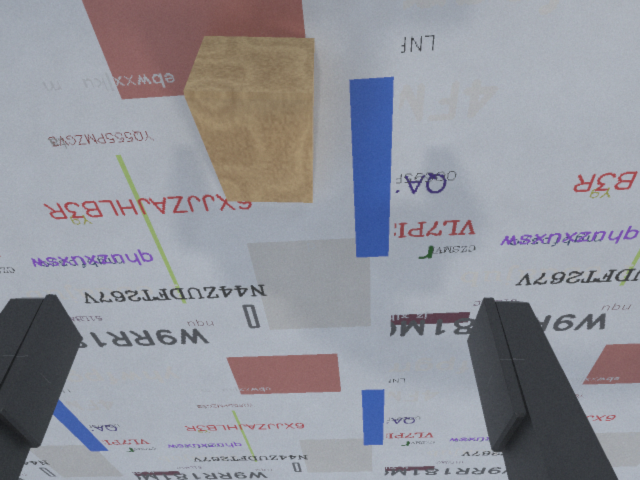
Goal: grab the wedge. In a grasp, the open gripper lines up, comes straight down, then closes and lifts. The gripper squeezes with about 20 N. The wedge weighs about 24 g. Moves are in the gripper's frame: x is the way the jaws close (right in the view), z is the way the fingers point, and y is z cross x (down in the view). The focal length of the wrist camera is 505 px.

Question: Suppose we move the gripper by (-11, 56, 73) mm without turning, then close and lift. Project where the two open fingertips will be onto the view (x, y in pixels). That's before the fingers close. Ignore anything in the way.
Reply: (161, 242) and (372, 244)

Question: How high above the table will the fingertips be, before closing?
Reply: 21 mm

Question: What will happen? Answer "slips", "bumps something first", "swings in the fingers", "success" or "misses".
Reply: misses
